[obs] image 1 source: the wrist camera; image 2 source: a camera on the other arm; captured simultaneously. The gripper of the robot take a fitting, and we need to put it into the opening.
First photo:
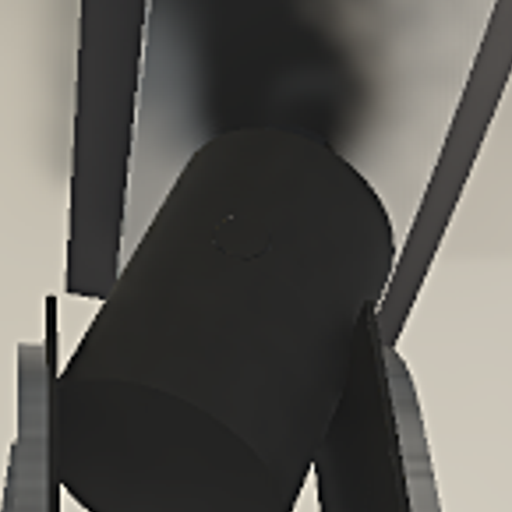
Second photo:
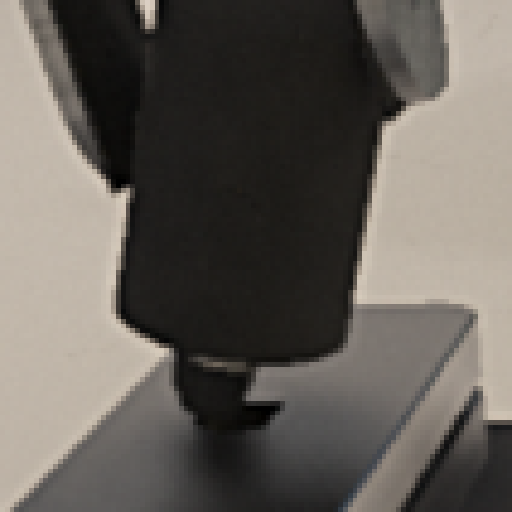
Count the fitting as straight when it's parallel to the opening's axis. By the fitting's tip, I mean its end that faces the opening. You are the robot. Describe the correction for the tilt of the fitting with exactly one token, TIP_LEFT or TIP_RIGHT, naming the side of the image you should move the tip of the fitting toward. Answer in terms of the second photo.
TIP_RIGHT
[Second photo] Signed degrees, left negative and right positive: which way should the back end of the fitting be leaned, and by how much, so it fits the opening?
-14°
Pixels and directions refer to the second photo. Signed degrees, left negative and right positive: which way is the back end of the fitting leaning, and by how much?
+14°
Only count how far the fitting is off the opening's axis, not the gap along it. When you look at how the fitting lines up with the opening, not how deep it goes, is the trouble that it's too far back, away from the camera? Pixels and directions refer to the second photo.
Yes
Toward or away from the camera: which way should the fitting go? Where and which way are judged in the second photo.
Toward the camera
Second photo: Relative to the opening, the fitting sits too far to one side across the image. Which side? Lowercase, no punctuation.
left
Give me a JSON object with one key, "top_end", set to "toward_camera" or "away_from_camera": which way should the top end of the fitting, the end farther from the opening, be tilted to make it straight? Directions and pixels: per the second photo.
{"top_end": "away_from_camera"}
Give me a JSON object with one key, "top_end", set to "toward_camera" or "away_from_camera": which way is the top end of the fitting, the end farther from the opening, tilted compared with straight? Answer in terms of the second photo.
{"top_end": "toward_camera"}
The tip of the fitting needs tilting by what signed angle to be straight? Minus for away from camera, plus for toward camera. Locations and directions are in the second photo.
+5°
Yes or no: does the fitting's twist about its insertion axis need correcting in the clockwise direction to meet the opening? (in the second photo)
Yes
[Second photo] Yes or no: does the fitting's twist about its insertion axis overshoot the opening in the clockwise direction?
No
